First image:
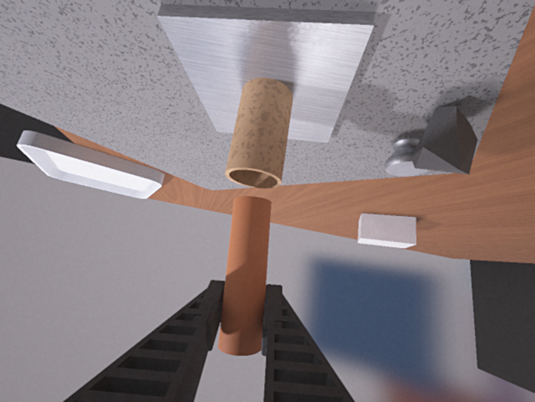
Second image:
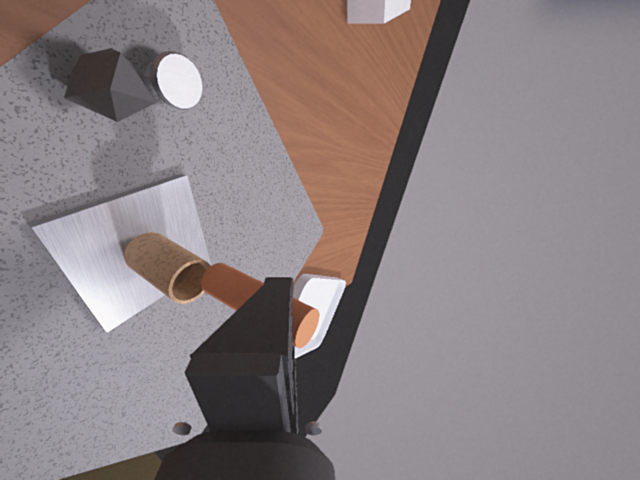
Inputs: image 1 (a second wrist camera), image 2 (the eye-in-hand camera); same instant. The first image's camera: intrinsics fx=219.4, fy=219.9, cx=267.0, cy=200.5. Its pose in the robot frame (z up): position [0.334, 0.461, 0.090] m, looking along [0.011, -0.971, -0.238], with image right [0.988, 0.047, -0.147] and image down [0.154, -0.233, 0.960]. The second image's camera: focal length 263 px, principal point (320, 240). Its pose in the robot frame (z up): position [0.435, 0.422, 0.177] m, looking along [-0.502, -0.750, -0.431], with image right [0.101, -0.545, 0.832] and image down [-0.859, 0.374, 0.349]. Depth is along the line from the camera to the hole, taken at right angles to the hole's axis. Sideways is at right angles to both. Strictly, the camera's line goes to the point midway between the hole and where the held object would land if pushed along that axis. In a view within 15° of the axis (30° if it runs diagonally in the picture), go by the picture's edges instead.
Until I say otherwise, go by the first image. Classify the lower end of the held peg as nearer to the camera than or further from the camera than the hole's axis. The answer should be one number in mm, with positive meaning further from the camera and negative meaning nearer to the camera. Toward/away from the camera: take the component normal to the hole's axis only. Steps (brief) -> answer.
The first image: tip at (252, 201), hole at (253, 179)
The second image: tip at (216, 278), hole at (192, 281)
Let g be the gap along the axis, d the offset away from the first image's camera, and s the offset to the right in the first image
s ≈ 1.7 mm
In the first image it looks 11.5 mm out along the axis: 0.95 g + 0.32 d = 11.5
In the second image it looks -9.1 mm across the axis (down is positive): -0.82 d - 0.58 s = -9.1
Solving: g = 8.8 mm, d = 9.9 mm
Answer: 9.9
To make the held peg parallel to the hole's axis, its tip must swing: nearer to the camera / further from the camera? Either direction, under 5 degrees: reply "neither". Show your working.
If it were straight, the held peg would be seen about 77° from end-on
It's seen about 76° from end-on
Its rear end leans 77 - 76 = 1° nearer to the camera, so its tip points further from the camera
Answer: neither
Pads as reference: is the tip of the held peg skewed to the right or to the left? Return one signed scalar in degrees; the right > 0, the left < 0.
0
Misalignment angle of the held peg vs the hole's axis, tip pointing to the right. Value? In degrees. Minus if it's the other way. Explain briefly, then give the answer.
Tip at (252, 201)
50 mm back along its center line: (244, 301)
If it were straight, that would be at (236, 300)
The difference has a component of 8.1 px to the right
At about 2.07 px/mm, that's 8.1 / 2.07 = 3.9 mm
Its rear end leans asin(3.9 / 50) = 4° that way, so its tip points to the left
Answer: -4
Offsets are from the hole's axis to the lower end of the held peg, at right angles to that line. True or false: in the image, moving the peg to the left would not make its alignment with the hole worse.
True
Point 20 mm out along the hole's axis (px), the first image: (246, 218)
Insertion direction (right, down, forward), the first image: [0.15, -0.96, 0.24]
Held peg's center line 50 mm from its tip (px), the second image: (278, 312)
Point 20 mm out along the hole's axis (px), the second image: (214, 296)
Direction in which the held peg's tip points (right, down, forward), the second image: [-0.83, -0.28, 0.47]
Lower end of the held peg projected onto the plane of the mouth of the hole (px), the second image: (206, 272)
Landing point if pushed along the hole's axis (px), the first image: (255, 185)
